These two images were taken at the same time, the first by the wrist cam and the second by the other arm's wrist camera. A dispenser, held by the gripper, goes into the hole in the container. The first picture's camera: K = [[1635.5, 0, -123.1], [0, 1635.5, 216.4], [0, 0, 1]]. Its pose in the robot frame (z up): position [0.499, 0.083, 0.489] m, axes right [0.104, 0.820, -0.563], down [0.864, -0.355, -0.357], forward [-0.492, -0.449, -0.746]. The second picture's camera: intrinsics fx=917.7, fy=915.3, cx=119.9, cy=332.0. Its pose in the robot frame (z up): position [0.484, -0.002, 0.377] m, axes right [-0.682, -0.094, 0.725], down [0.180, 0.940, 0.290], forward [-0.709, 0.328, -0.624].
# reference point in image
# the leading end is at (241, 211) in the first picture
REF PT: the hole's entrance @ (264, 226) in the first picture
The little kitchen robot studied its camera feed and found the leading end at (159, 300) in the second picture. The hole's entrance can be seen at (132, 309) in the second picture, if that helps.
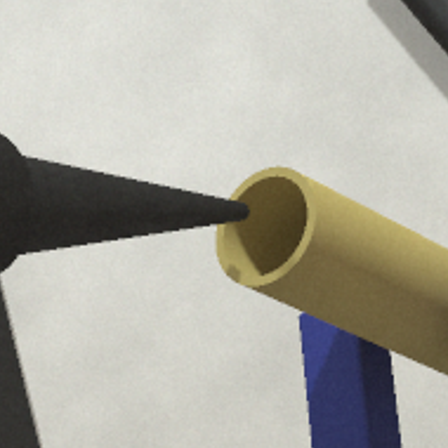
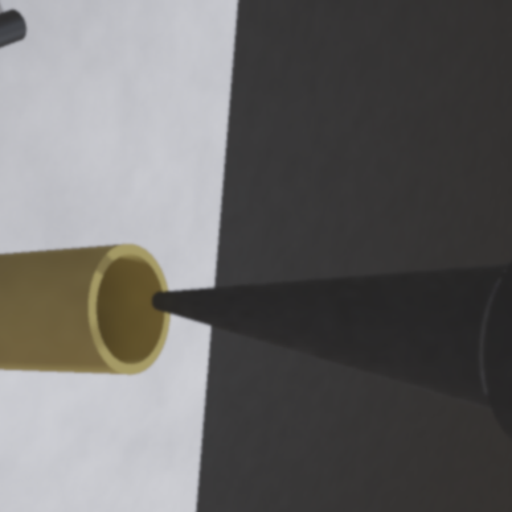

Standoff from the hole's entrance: 3 mm
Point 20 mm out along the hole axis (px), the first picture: (154, 173)

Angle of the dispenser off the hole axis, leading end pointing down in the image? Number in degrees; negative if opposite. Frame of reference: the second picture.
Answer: -4

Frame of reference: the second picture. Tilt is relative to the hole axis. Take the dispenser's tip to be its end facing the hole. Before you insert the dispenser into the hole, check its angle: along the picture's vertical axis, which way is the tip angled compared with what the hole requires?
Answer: Up
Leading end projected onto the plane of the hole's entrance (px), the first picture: (257, 219)
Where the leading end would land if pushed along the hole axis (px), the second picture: (138, 301)

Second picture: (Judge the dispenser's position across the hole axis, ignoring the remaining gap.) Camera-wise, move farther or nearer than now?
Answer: Nearer
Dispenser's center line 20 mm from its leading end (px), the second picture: (271, 312)
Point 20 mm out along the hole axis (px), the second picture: (281, 306)

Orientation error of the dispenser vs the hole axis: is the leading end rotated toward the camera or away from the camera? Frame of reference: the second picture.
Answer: Away
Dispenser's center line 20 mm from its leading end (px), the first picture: (147, 208)

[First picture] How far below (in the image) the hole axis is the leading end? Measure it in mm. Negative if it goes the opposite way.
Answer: 0
